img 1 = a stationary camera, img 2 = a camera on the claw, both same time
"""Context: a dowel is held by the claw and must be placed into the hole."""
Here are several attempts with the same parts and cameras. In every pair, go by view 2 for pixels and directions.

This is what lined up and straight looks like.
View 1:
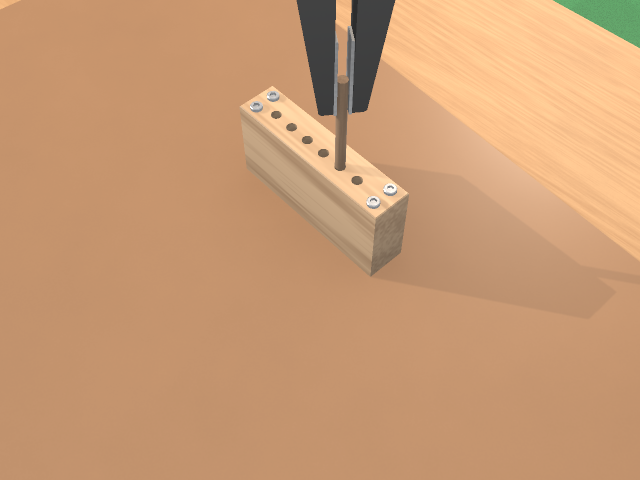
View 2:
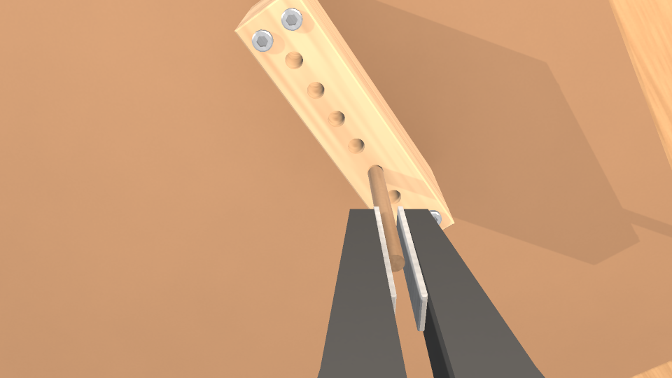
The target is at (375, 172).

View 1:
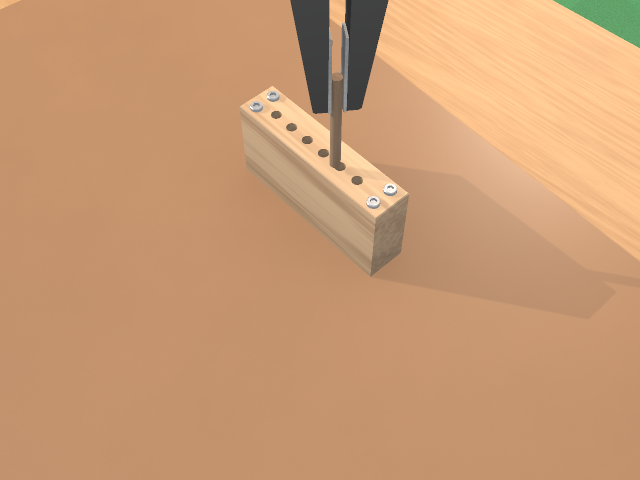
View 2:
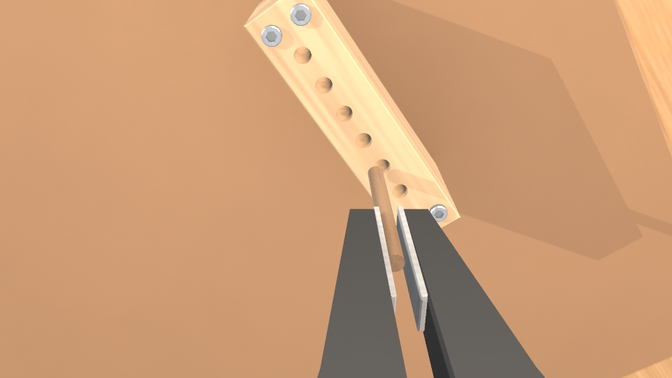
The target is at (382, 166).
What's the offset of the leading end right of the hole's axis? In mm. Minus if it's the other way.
-2.1

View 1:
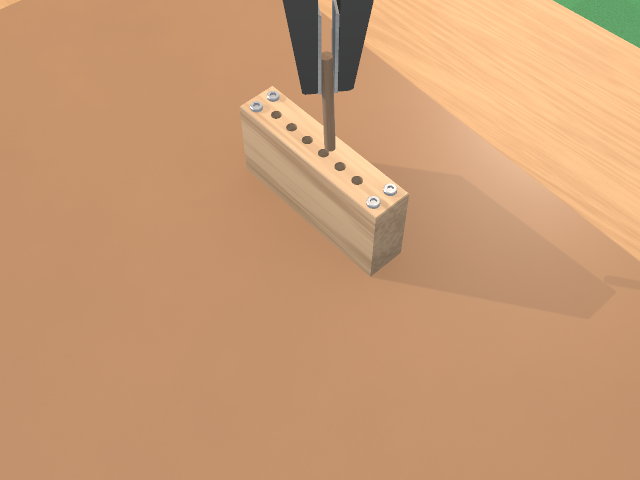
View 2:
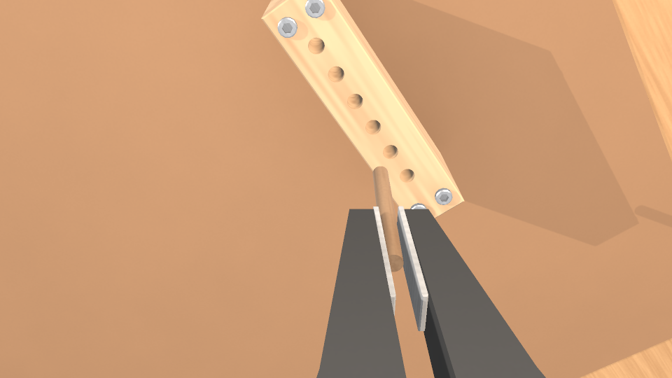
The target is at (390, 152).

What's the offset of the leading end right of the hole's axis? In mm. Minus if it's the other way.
-4.1

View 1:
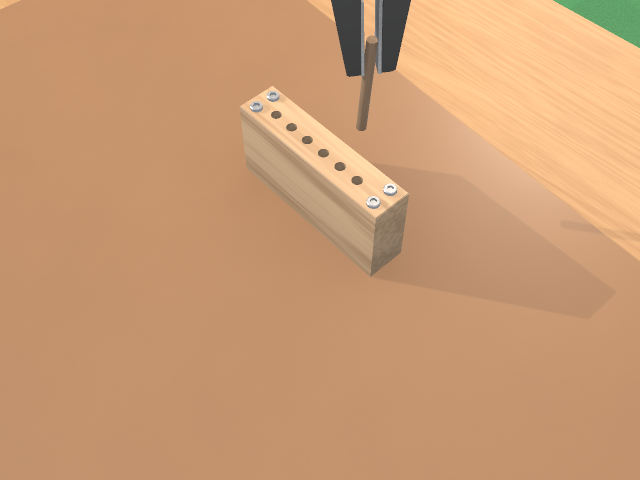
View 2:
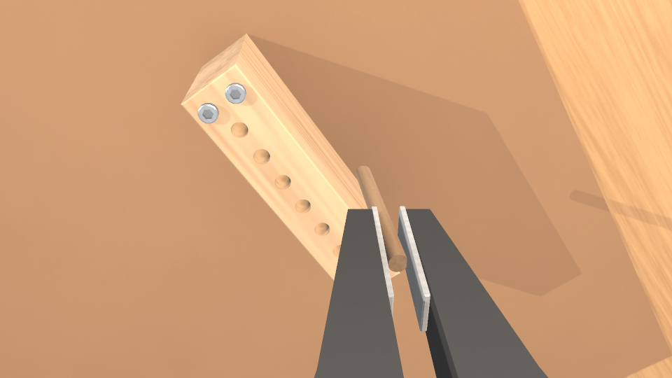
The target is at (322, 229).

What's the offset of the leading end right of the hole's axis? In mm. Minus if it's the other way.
+13.6
